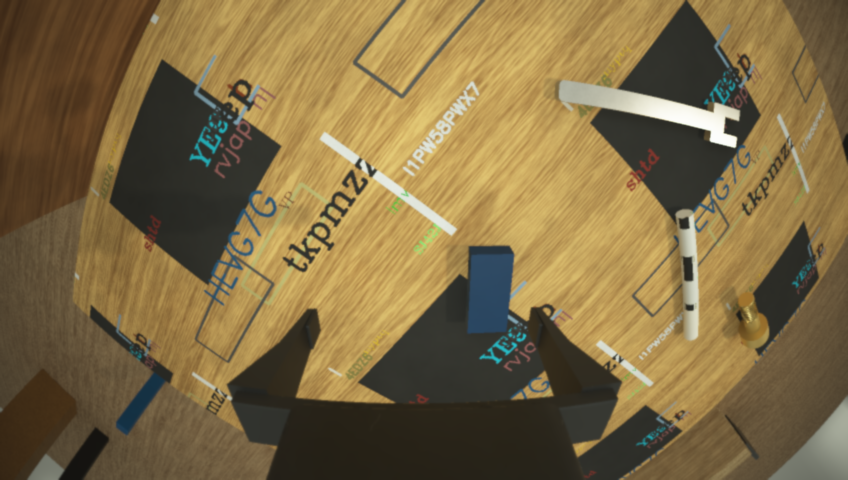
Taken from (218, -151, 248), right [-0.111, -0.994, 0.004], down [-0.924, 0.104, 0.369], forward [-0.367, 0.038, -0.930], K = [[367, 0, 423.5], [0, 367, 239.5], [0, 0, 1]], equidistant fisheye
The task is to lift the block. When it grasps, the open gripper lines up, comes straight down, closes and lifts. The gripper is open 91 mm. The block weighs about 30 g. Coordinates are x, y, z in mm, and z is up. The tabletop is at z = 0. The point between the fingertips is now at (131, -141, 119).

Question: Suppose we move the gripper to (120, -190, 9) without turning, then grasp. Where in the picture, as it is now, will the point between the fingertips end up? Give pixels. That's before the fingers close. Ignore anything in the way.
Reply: (492, 237)

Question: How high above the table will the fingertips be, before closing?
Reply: 9 mm

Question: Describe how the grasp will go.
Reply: The fingers miss it, and close on air.
